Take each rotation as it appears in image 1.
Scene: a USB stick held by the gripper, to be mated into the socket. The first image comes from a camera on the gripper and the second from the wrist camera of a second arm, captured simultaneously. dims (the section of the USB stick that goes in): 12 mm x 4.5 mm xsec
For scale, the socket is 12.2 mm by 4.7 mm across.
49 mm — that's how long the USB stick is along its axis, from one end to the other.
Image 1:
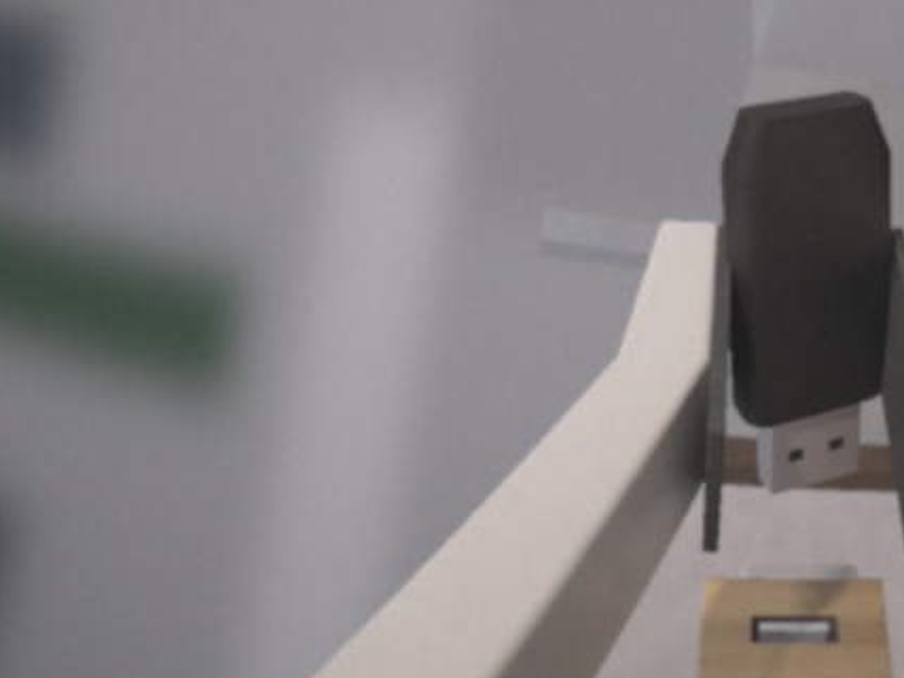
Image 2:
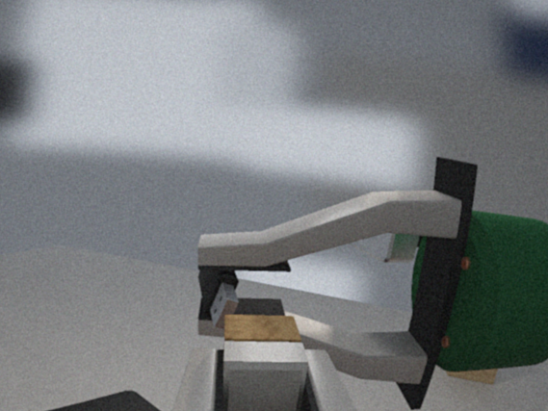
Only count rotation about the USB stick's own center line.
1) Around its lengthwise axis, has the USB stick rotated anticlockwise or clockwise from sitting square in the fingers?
anticlockwise

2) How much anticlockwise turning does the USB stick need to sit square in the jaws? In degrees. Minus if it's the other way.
-20
